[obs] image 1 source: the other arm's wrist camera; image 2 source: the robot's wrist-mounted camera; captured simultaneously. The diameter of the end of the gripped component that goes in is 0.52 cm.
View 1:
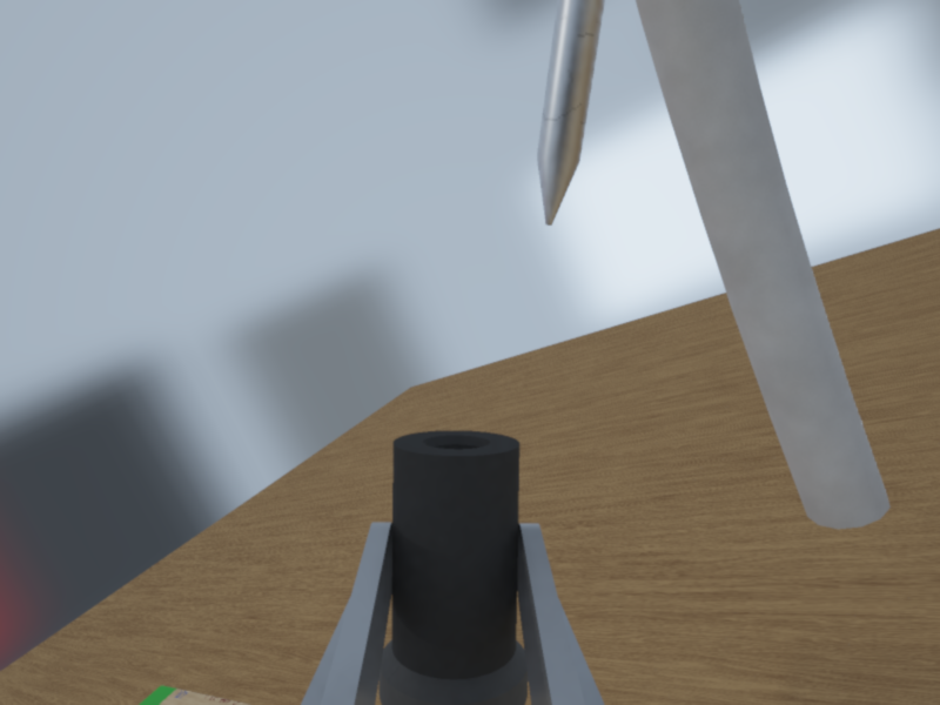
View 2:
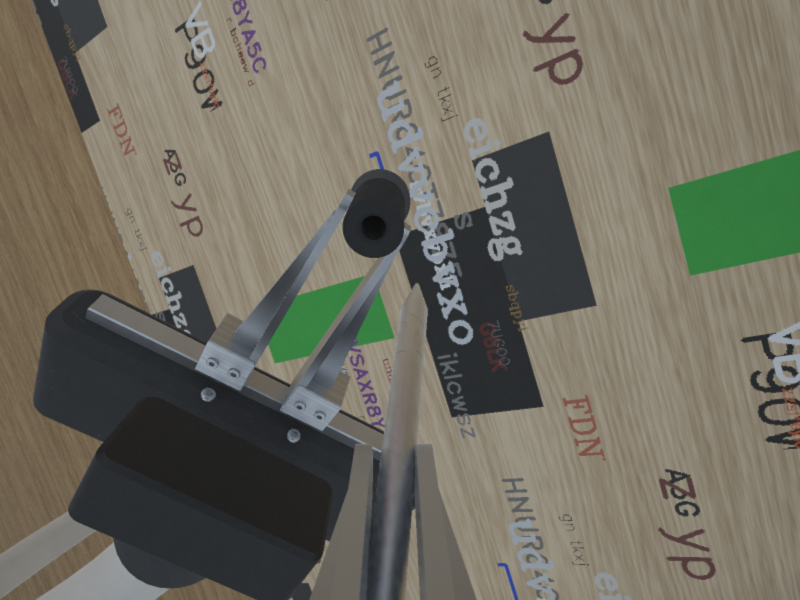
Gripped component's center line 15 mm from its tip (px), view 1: x=567, y=95
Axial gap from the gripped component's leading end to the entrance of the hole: 27 mm
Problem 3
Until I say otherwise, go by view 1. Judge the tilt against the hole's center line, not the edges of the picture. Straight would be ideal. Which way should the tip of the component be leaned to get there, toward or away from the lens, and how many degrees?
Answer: Toward the lens, 16°
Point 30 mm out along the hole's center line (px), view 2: x=362, y=272
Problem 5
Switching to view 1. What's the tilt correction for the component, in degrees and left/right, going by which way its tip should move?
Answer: 6° right
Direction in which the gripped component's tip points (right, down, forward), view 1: [-0.10, 0.94, 0.33]
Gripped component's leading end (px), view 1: x=548, y=225
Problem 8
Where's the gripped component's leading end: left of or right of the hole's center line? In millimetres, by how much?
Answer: 11 mm right
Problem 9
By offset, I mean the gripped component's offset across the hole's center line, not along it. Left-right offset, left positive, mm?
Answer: -11 mm
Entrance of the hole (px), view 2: x=373, y=229
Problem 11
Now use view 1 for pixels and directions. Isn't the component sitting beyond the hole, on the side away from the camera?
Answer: Yes
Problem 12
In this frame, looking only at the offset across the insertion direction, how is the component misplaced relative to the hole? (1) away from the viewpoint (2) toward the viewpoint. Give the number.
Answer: 1
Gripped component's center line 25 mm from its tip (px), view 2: x=407, y=377
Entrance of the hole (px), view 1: x=456, y=441
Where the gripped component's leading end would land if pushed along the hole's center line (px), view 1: x=544, y=438
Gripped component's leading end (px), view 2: x=416, y=284
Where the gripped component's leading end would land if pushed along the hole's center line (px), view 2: x=415, y=243
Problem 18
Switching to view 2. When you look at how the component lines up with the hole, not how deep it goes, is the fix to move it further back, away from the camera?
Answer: No
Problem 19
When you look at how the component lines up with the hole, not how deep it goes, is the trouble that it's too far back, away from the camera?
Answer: Yes
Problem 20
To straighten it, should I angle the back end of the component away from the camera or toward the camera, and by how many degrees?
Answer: Toward the camera, 17 degrees
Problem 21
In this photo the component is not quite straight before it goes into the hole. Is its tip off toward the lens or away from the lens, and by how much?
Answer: Toward the lens, 17°
